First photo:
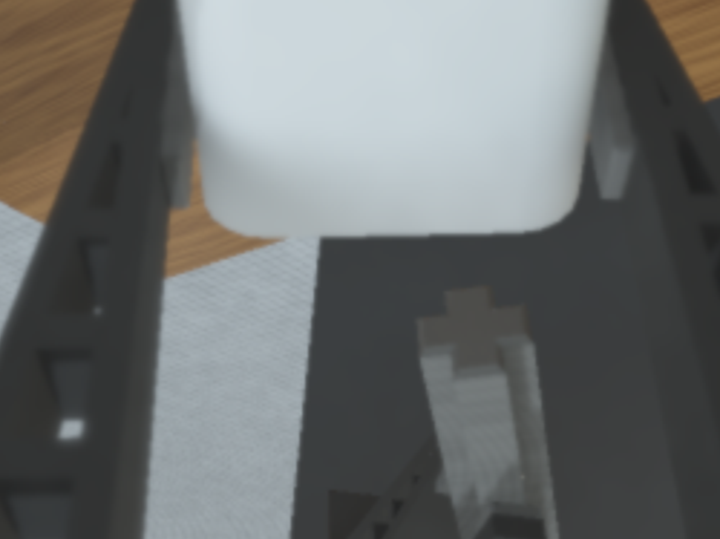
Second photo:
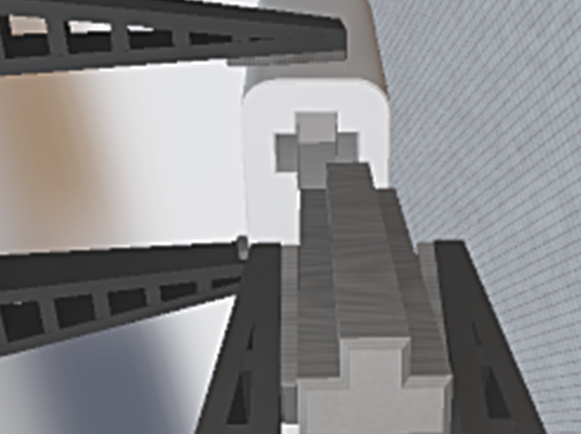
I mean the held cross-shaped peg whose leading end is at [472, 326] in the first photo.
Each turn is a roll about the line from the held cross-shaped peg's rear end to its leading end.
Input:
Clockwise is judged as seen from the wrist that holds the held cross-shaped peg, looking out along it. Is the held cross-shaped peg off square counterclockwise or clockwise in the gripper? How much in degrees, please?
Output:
0 degrees
